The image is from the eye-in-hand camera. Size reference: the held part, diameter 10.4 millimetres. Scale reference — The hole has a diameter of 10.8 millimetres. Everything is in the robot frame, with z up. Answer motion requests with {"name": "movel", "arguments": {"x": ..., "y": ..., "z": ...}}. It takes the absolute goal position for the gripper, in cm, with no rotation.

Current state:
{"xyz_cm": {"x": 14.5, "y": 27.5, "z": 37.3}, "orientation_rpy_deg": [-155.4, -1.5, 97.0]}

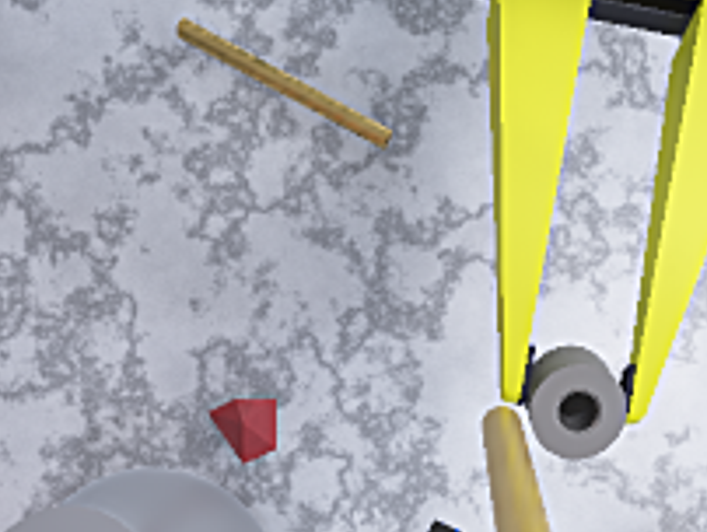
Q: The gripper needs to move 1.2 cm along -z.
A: {"name": "movel", "arguments": {"x": 14.5, "y": 27.5, "z": 36.1}}

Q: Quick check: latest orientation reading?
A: [-155.4, -1.5, 97.0]
